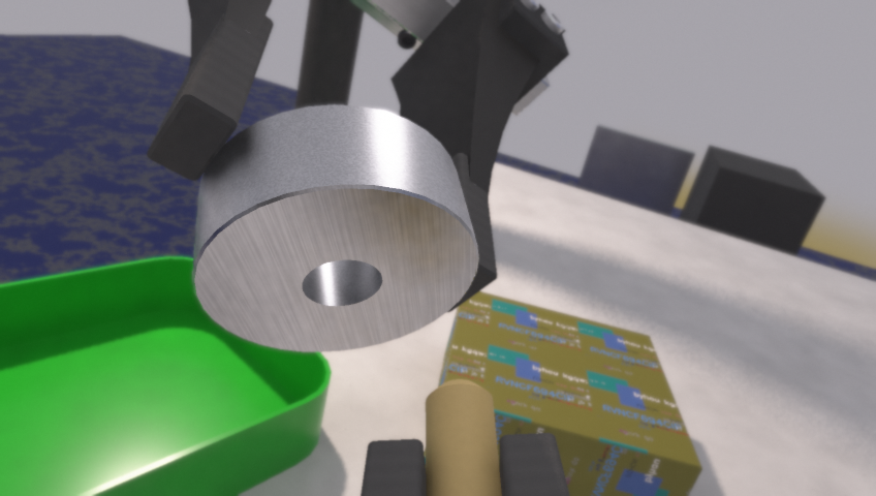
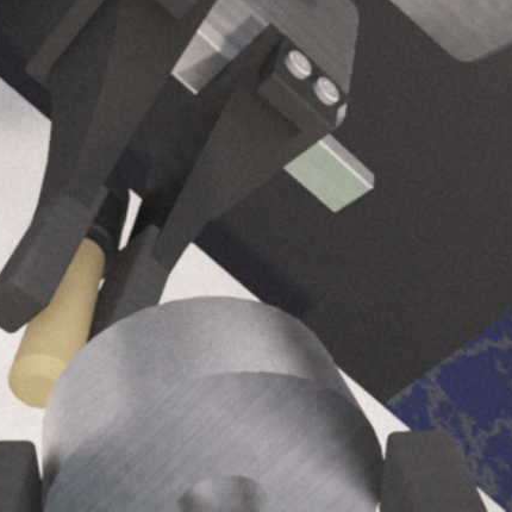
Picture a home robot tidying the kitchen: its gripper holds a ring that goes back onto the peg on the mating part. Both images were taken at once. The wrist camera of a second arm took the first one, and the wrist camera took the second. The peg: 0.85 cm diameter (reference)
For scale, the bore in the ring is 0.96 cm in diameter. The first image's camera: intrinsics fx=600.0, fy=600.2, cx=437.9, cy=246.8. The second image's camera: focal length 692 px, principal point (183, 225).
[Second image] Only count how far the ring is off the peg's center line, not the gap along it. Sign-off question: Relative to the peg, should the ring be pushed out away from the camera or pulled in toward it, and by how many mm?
Out away from the camera, 4.6 mm
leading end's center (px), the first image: (342, 284)
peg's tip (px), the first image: (458, 389)
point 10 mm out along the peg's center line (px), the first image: (455, 326)
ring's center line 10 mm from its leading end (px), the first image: (336, 221)
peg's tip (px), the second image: (39, 391)
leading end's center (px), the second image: (194, 422)
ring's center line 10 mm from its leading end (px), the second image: (214, 491)
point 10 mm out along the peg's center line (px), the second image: (21, 451)
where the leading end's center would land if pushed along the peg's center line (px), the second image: (194, 382)
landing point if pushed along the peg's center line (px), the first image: (337, 331)
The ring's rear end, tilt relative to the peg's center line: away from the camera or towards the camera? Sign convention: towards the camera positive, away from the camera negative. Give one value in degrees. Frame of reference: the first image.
6.1
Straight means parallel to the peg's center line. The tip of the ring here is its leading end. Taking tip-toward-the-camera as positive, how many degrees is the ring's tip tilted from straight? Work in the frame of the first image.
-6.1 degrees
